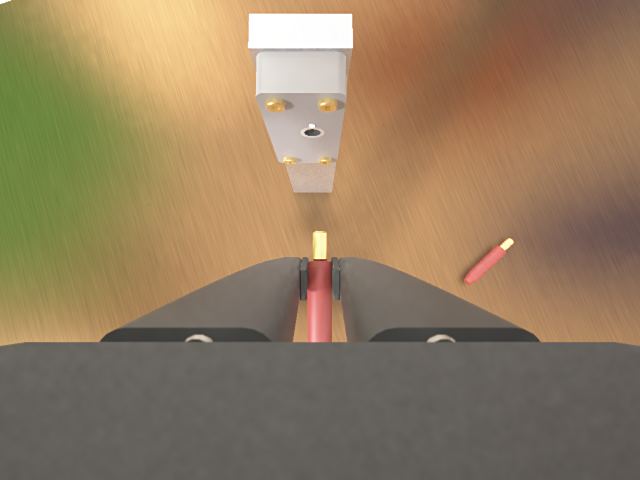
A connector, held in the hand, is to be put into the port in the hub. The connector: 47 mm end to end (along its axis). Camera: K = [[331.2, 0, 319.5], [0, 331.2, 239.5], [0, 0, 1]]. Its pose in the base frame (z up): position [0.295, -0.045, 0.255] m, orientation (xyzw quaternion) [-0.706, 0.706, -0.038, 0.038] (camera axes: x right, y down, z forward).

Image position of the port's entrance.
(312, 132)
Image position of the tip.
(320, 231)
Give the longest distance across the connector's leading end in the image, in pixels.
10 px
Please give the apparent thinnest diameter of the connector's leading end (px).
1 px
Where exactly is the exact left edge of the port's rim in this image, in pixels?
(304, 132)
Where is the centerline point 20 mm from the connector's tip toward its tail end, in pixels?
(319, 286)
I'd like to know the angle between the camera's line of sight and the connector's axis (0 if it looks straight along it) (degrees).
82°
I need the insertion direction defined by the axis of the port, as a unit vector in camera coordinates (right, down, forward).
[0.00, -0.99, 0.11]
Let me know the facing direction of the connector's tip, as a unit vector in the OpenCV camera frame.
[0.00, -0.99, 0.11]
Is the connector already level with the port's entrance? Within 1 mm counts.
No
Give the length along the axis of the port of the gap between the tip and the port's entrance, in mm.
36 mm
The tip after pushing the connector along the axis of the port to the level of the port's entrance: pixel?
(320, 135)
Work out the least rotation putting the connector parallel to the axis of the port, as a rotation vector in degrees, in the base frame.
[0, 0, 0]
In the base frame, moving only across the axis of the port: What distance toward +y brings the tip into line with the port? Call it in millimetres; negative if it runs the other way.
3
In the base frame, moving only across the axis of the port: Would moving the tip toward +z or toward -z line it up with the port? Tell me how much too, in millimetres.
+z, 3 mm
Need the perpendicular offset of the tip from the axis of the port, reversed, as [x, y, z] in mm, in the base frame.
[0.0, 2.8, 2.7]
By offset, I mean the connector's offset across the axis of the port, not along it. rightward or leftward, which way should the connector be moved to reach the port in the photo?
leftward
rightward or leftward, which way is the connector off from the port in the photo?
rightward
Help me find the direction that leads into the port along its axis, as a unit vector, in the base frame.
[1.00, 0.00, 0.00]
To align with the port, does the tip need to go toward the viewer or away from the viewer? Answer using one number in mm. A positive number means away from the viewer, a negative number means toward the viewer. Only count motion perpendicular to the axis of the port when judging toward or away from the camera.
-3
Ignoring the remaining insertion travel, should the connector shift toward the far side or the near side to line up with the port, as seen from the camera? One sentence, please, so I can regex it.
It should shift toward the near side.
